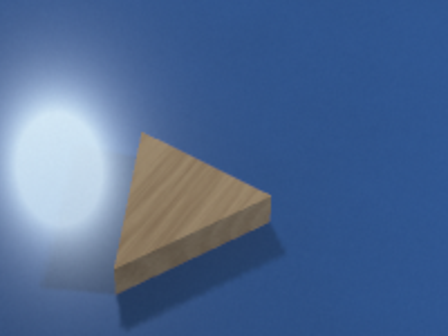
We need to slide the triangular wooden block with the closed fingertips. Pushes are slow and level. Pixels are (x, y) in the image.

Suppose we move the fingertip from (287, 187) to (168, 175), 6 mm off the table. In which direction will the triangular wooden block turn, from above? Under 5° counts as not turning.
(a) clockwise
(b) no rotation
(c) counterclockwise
c

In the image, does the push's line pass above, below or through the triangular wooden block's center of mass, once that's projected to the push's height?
Above it

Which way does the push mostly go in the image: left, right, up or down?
left
